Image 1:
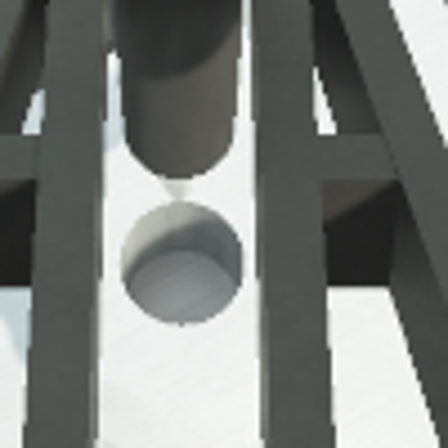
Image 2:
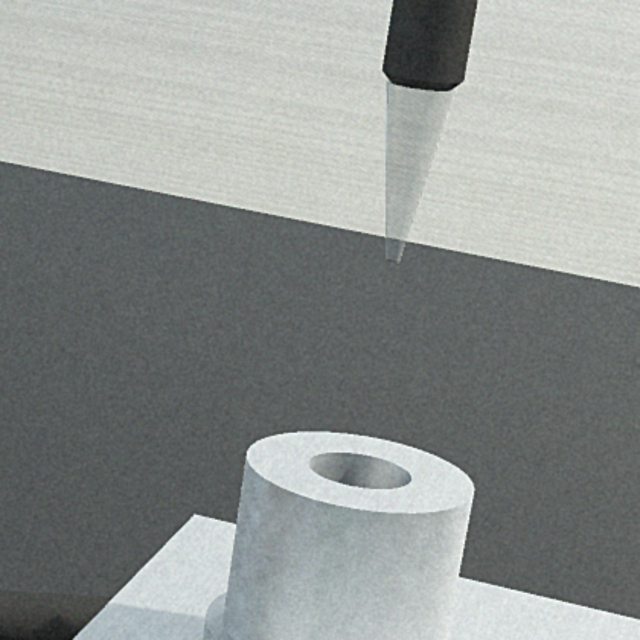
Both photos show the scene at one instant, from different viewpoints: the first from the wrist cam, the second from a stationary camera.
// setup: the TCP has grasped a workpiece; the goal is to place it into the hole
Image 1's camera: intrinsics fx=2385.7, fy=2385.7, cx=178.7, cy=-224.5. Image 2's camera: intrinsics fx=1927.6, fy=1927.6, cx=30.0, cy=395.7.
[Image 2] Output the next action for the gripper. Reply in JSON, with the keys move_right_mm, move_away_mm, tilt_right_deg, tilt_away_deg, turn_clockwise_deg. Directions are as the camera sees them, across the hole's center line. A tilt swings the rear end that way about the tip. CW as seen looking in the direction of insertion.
{"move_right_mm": 0.2, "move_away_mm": 0.2, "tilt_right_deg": 0, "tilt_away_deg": 0, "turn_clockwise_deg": 0}
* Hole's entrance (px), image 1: [182, 263]
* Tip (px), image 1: [179, 193]
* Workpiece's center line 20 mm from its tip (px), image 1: [179, 125]
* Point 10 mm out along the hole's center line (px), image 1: [182, 236]
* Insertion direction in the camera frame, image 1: [0.00, 0.42, 0.91]
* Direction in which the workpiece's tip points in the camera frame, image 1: [0.00, 0.42, 0.91]
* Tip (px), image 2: [392, 260]
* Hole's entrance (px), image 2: [359, 470]
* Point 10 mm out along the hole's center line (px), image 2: [373, 386]
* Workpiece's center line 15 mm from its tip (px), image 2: [414, 124]
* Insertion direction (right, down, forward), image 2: [-0.10, 0.95, 0.31]
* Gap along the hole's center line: 24.4 mm
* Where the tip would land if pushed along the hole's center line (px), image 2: [357, 470]
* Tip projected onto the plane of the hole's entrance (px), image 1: [179, 262]
